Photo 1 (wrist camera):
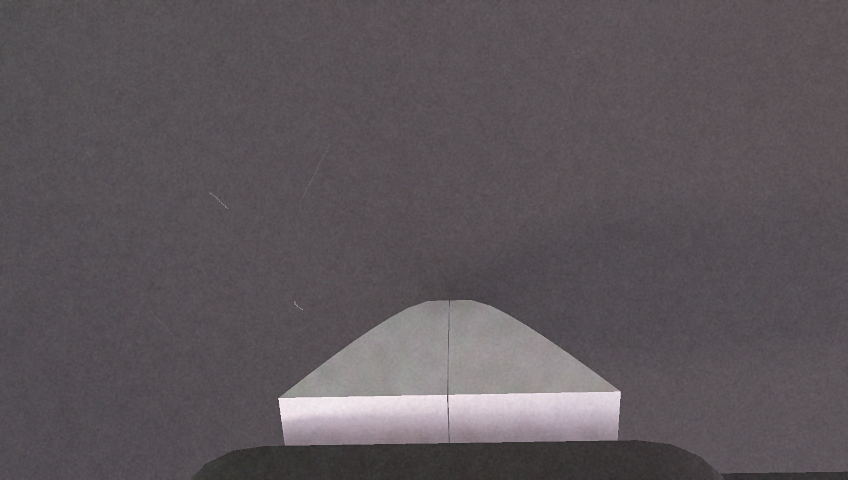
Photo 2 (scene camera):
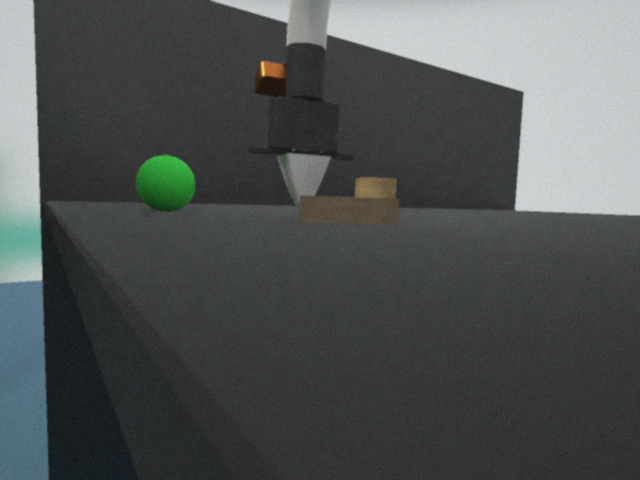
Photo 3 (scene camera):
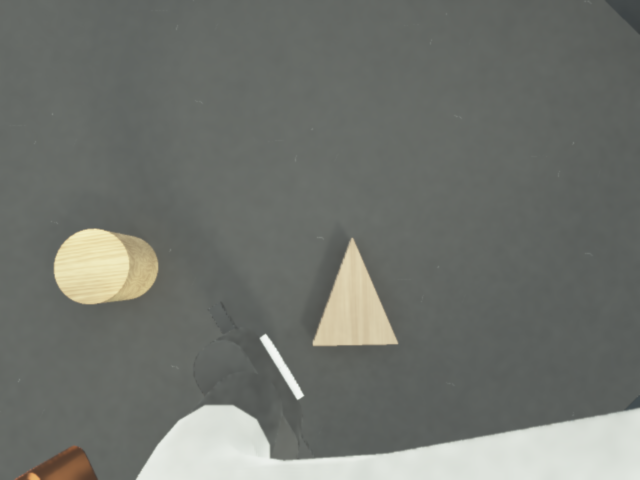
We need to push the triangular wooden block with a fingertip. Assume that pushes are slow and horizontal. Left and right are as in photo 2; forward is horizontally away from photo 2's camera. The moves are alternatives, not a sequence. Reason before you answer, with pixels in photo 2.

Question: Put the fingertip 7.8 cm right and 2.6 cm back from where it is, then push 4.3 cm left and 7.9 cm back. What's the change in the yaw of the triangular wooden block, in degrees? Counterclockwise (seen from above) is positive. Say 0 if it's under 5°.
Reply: Center of mass: (335, 209)
Path: (371, 209) to (335, 210)
Looking along the push, its line passes 1.1 cm left of the center of mass.
Pushing on the left turns it clockwise.
Answer: -53

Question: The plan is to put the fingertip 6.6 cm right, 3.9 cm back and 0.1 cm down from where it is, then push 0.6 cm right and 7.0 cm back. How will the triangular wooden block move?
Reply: Center of mass: (335, 209)
Path: (360, 209) to (375, 211)
Looking along the push, its line passes 3.2 cm left of the center of mass.
Pushing on the left turns it clockwise.
Answer: It slides, and turns clockwise by about 45° (seen from above).

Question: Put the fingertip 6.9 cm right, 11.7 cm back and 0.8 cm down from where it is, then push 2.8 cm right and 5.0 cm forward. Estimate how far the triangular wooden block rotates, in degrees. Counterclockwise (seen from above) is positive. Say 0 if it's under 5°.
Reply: Center of mass: (335, 209)
Path: (372, 219) to (393, 218)
Looking along the push, its line passes 4.6 cm right of the center of mass.
Pushing on the right turns it counterclockwise.
Answer: 30

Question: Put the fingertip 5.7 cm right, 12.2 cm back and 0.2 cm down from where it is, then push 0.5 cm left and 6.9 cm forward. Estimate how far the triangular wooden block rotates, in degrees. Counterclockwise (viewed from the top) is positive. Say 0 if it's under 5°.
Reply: Center of mass: (335, 209)
Path: (360, 212) to (349, 210)
Looking along the push, its line passes 1.7 cm right of the center of mass.
Pushing on the right turns it counterclockwise.
Answer: 47

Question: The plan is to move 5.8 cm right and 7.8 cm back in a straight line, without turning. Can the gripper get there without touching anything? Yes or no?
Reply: Path of the gripper's tip: (302, 206) to (356, 209)
Height above the table: 1.3 cm to 1.3 cm
After 3.3 cm, a finger hits the triangular wooden block at (314, 196).
Answer: No
